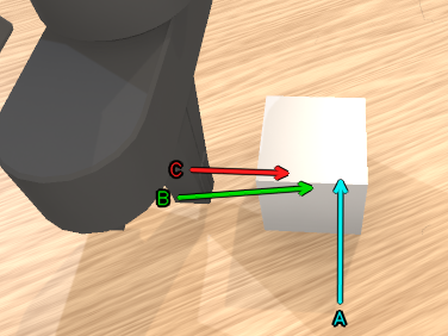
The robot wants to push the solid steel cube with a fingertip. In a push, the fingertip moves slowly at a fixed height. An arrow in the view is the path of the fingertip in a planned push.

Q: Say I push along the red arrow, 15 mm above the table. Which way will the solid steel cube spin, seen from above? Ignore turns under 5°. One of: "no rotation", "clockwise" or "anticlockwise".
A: no rotation
